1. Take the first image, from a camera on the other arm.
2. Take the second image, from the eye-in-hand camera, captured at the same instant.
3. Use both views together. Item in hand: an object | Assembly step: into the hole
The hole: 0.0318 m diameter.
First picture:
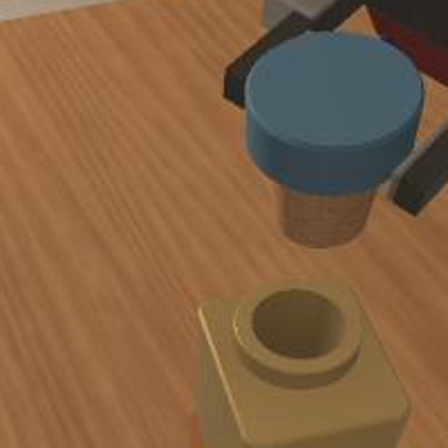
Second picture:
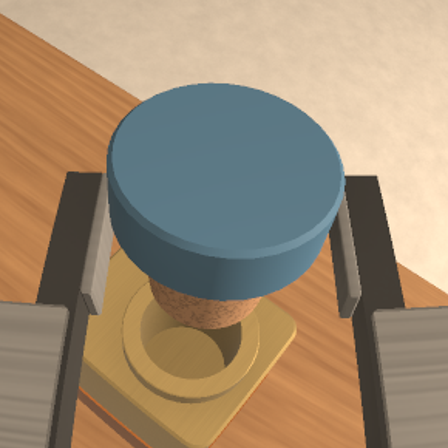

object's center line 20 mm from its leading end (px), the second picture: (215, 227)
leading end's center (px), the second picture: (206, 278)
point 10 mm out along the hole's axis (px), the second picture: (194, 319)
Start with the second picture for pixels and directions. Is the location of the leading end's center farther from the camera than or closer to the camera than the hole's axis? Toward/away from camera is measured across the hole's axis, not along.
closer
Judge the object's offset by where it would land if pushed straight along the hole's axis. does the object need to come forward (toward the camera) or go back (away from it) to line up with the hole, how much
back, 2.3 mm
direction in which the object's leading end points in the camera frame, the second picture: [-0.12, 0.69, 0.71]
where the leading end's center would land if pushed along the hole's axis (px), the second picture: (191, 337)
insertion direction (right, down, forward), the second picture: [-0.13, 0.60, 0.79]
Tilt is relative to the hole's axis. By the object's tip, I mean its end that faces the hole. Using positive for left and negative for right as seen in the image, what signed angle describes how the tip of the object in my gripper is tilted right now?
-2°
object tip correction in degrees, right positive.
-2
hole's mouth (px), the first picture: (298, 323)
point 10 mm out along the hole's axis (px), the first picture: (302, 301)
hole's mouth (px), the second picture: (191, 330)
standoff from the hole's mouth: 43.9 mm
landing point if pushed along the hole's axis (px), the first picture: (302, 319)
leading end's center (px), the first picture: (320, 212)
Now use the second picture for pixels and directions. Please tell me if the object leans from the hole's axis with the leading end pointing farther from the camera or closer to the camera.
closer
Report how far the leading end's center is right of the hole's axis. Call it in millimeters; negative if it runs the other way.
0.5
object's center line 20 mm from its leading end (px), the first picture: (326, 157)
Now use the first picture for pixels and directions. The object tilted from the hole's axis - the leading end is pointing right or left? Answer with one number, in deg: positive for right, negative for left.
2
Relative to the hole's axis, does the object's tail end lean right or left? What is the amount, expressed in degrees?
2° left
